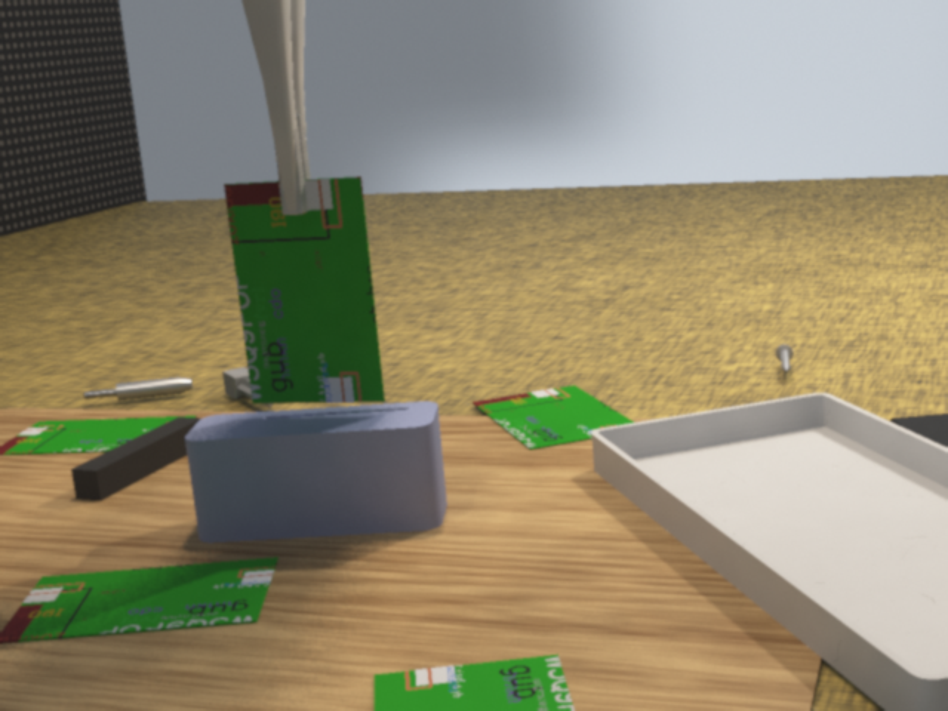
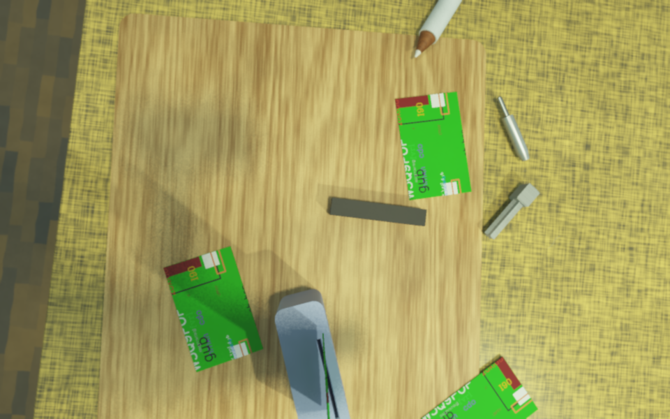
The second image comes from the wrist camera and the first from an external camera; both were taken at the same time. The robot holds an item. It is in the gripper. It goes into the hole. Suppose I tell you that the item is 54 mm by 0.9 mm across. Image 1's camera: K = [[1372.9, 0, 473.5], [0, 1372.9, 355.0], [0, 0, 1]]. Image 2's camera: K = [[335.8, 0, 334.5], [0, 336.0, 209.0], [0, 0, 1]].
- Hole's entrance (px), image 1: [336, 413]
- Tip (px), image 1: [318, 402]
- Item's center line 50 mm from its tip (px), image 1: [302, 275]
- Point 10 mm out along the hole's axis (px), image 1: [333, 388]
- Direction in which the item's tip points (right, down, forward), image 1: [0.08, 0.96, 0.25]
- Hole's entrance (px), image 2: [327, 379]
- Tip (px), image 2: [325, 373]
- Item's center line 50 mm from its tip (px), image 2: [328, 417]
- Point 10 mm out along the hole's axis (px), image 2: [328, 386]
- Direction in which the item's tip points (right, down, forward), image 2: [-0.06, 0.02, 1.00]
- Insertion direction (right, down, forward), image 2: [-0.08, 0.03, 1.00]
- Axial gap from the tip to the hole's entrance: 4.7 mm
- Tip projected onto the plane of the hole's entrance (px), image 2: [324, 370]
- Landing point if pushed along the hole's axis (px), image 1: [319, 414]

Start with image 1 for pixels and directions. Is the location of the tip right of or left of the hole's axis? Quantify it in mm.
Left, 6.4 mm

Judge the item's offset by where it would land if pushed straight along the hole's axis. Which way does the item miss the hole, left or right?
left

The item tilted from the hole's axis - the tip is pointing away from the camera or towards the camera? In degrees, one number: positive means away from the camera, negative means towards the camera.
+0.9

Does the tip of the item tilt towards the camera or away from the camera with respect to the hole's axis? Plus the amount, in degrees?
Away, 0.9°

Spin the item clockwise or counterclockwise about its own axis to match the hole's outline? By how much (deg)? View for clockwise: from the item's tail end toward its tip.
Counterclockwise, 10.0°

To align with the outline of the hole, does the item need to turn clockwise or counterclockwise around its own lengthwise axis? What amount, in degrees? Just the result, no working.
Counterclockwise, 10.0°

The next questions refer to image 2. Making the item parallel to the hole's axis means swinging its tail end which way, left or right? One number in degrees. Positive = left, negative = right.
-0.9

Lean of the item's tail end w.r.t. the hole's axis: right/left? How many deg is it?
Left, 0.9°

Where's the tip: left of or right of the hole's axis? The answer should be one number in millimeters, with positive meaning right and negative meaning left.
-1.2
